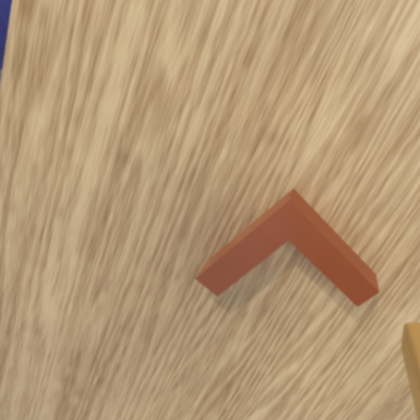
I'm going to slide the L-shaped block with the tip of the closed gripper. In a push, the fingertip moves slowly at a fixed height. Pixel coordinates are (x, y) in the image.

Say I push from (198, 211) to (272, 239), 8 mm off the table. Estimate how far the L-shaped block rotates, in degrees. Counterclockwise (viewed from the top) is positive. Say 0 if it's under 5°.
0

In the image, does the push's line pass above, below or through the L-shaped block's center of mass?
Through it

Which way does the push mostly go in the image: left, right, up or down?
right
